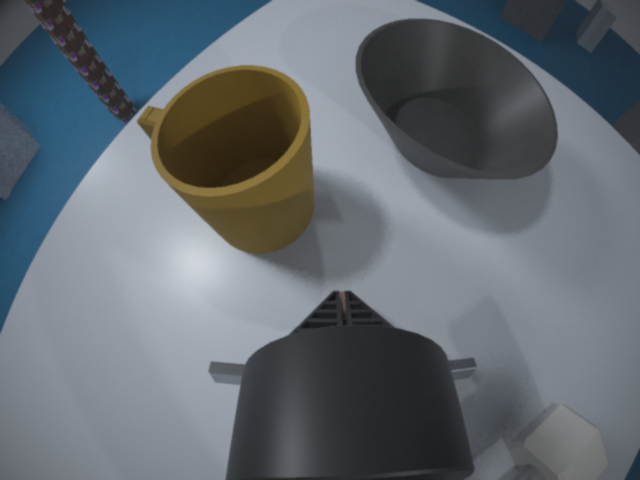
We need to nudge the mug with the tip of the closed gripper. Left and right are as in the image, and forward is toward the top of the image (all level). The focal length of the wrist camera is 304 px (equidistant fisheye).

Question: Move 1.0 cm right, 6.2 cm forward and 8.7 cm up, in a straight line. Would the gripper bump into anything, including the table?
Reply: No.

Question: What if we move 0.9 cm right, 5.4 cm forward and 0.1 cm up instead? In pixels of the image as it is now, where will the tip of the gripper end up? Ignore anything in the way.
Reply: [355, 199]

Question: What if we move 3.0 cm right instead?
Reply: [397, 293]

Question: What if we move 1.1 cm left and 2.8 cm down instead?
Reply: [320, 300]
